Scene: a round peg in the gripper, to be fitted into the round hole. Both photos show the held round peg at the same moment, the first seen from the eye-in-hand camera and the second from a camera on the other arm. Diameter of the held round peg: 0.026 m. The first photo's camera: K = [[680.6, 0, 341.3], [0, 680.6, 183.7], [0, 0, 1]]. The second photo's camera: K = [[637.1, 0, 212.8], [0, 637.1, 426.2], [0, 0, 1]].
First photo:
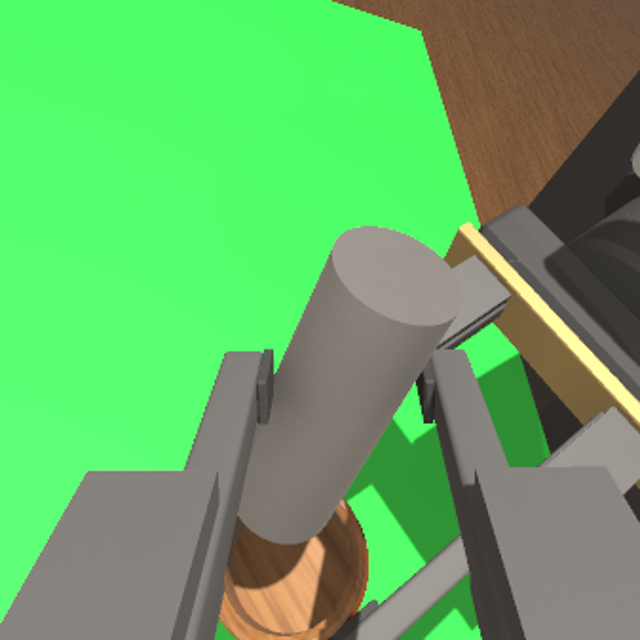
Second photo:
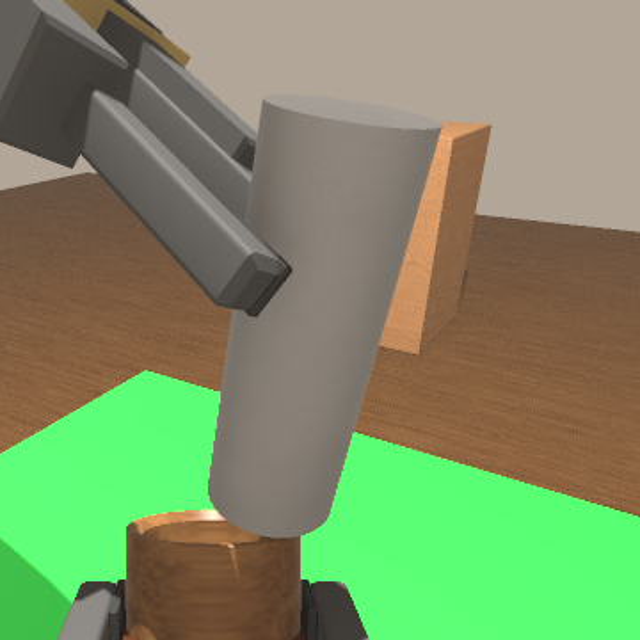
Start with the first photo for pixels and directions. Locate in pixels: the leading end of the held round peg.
(282, 489)
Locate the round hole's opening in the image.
(285, 557)
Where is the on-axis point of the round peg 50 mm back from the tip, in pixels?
(355, 351)
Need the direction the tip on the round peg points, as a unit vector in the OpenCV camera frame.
[-0.34, 0.79, 0.52]
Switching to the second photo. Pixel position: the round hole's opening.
(213, 524)
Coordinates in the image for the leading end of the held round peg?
(269, 493)
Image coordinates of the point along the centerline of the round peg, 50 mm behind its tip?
(319, 259)
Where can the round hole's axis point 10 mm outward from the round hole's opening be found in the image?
(213, 479)
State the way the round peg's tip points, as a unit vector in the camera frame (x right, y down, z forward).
[-0.12, 0.82, 0.55]
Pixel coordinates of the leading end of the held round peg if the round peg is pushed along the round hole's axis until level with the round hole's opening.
(269, 532)
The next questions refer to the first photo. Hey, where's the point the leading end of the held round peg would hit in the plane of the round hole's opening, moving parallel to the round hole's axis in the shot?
(284, 494)
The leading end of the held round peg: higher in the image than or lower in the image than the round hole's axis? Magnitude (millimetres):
Higher, 14 mm
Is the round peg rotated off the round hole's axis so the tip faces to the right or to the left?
Left
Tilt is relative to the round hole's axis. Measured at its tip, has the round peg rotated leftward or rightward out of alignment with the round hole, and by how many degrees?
Leftward, 20°
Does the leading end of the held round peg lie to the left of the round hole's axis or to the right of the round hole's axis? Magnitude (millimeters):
Left, 1 mm
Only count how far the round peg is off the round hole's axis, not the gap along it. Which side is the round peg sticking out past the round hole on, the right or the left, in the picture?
left
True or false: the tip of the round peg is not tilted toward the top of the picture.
True
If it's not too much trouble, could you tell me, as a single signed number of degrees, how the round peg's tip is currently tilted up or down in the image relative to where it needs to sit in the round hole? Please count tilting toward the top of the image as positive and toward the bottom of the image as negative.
-23°
